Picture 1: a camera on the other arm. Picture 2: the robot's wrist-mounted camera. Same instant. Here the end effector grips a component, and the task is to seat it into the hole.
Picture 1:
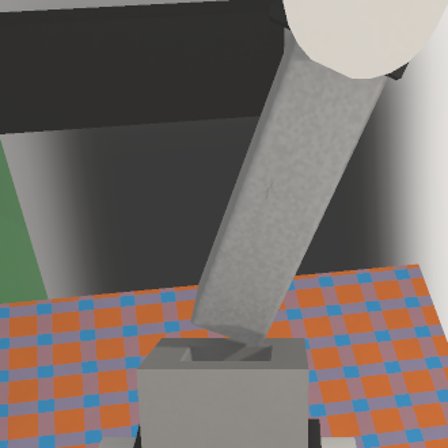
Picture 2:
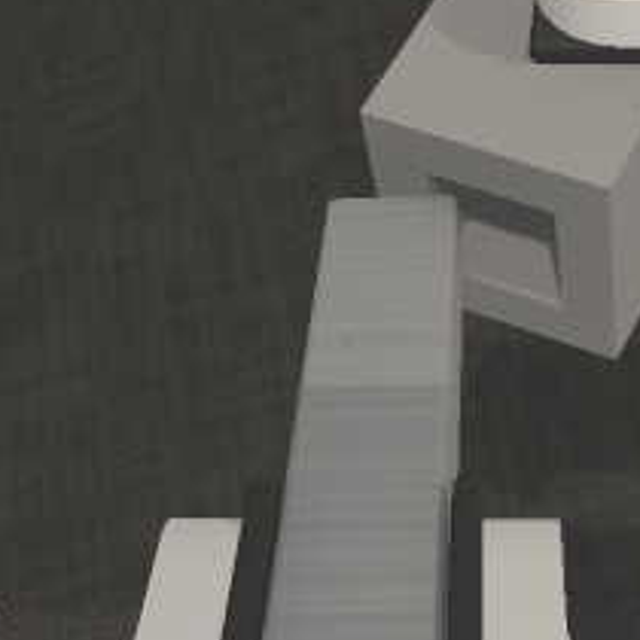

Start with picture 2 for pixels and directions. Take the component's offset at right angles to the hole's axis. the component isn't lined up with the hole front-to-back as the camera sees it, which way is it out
back, away from the camera

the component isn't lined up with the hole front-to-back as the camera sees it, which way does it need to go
forward, toward the camera

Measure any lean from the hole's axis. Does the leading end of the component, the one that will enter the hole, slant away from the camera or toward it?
away

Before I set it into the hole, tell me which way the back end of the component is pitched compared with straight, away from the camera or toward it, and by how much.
Toward the camera by 32°

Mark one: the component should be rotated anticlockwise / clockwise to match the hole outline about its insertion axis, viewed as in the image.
clockwise

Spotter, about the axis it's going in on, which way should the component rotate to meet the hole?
Clockwise

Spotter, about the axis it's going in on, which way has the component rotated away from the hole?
Counterclockwise

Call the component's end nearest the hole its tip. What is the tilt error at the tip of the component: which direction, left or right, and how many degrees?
Left, 14°

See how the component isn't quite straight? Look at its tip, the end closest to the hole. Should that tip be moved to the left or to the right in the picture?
Right

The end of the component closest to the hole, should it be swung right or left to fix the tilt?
It should be swung right.

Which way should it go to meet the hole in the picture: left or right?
Right
